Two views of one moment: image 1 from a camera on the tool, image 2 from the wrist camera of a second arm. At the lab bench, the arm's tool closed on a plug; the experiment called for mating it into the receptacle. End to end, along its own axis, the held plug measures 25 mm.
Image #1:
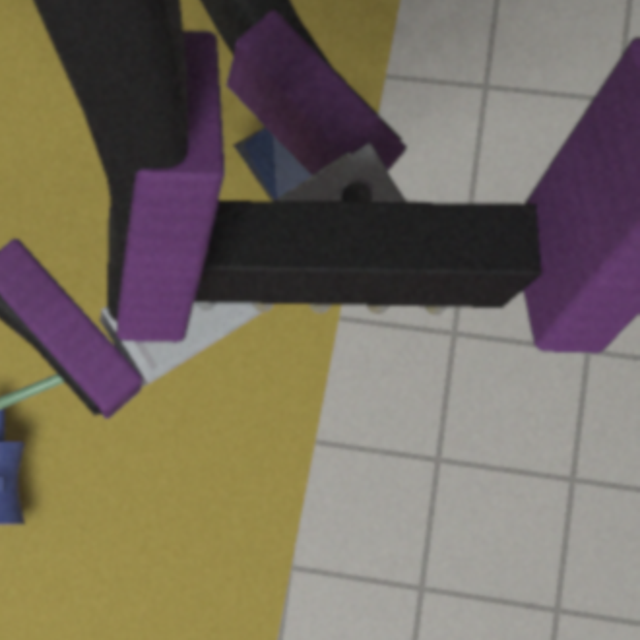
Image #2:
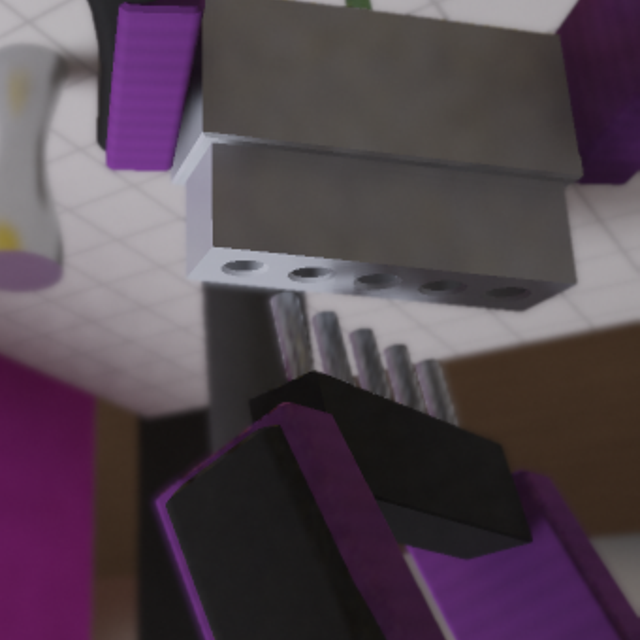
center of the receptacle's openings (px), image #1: (263, 255)
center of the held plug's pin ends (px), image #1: (319, 302)
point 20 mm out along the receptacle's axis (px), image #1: (291, 231)
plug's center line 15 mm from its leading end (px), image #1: (343, 264)
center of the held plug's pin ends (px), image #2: (360, 333)
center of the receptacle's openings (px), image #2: (377, 281)
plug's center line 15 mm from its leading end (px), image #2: (391, 447)
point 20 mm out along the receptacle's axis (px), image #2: (388, 454)
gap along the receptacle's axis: 3 mm
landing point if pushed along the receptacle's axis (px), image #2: (359, 309)
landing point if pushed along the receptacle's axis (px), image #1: (314, 304)
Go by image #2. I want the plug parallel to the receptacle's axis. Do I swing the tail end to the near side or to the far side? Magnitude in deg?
8° to the far side
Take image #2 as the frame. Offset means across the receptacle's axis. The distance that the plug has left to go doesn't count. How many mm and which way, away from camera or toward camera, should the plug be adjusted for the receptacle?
10 mm toward the camera.
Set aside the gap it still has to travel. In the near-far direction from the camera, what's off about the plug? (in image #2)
It's too far from the camera.
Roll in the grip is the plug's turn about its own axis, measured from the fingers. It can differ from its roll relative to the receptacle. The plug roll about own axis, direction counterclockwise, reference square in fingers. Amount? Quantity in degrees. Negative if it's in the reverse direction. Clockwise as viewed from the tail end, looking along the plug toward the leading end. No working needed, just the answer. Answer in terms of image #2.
0
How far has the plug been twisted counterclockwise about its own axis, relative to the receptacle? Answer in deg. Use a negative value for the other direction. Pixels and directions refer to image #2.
-34
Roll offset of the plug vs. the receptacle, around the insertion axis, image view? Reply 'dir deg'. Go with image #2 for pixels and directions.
cw 34
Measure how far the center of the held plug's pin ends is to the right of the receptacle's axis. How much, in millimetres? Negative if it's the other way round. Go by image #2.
-2
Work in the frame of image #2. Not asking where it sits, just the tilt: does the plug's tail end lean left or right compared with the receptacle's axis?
right
